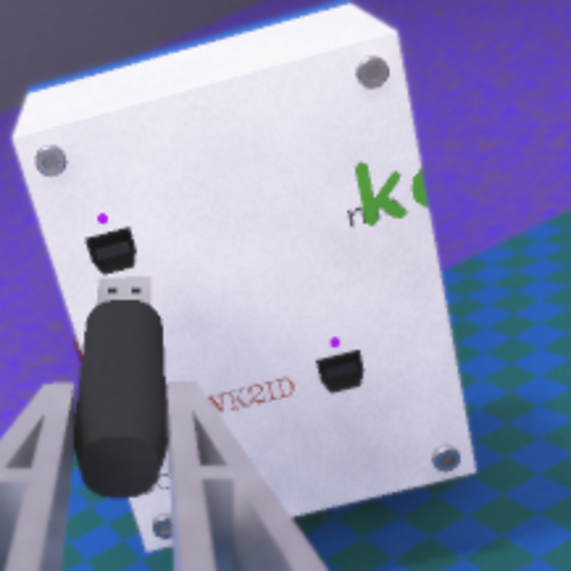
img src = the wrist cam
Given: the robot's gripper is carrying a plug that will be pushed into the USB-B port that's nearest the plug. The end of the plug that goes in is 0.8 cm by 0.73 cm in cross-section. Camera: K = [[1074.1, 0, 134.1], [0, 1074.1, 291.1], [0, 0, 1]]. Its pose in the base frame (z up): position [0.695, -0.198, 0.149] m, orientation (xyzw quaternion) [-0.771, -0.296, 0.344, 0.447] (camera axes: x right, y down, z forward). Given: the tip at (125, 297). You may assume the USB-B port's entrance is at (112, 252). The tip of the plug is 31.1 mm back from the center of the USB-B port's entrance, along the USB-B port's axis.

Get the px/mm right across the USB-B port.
5.4

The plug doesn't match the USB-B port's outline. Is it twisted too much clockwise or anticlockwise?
clockwise

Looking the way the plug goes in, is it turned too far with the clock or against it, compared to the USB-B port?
With it

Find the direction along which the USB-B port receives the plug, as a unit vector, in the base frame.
[-0.80, 0.59, 0.00]

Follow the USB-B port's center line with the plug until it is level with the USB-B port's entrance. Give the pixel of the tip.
(123, 233)

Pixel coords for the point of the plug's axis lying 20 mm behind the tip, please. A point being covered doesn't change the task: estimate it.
(123, 355)

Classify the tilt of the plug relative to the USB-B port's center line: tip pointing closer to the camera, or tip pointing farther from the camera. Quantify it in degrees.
1 deg closer

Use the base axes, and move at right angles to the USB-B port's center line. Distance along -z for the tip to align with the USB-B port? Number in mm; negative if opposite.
2.9

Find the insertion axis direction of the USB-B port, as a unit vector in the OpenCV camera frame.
[-0.02, -0.37, 0.93]

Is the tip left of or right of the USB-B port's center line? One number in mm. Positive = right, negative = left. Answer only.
2.0

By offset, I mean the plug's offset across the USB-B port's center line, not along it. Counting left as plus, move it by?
2.0 mm

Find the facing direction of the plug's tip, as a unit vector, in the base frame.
[-0.79, 0.62, 0.01]

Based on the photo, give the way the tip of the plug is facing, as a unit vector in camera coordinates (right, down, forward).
[0.01, -0.39, 0.92]

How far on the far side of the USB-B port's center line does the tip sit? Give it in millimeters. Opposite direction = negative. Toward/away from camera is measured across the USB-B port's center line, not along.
-3.5

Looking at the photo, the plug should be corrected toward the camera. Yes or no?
No

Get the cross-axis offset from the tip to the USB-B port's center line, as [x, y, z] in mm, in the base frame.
[-1.7, -2.3, -2.9]

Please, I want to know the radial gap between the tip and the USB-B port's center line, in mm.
4.1
